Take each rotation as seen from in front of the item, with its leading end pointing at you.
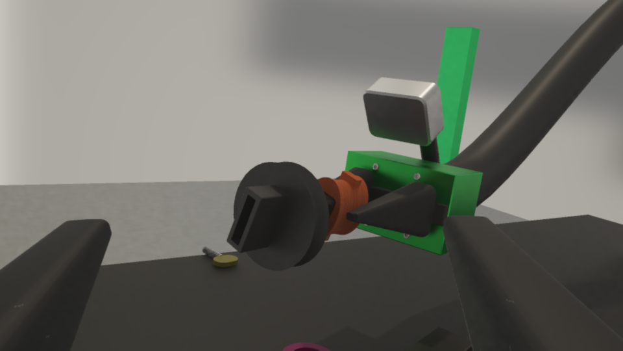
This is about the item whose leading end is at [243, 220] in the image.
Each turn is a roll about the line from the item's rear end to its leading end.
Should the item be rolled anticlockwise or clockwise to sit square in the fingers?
anticlockwise
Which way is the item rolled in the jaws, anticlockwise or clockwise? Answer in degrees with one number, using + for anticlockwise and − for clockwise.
-16.9
